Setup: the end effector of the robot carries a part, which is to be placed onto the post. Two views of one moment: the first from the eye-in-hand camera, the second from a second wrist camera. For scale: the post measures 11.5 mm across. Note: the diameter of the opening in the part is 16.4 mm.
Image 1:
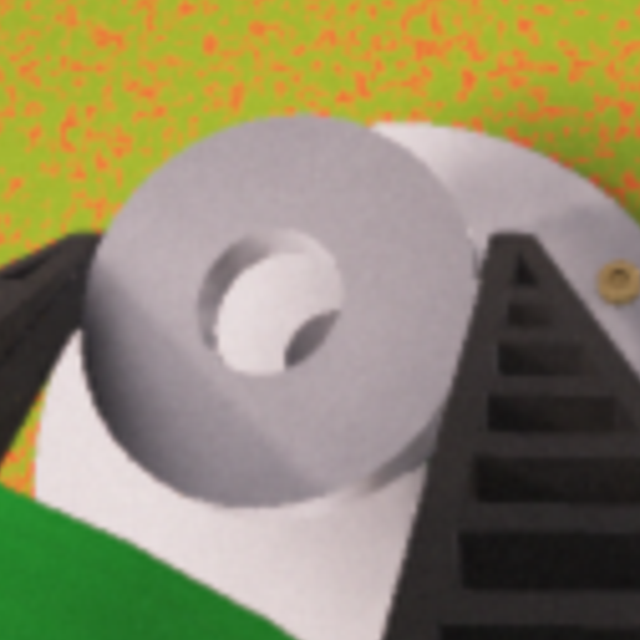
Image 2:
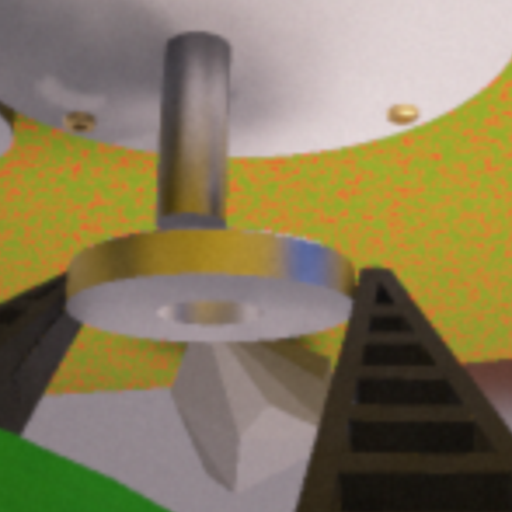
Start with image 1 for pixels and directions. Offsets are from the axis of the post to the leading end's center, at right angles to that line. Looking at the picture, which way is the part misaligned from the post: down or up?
Up
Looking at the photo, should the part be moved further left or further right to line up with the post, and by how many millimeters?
Further right, 3.1 mm
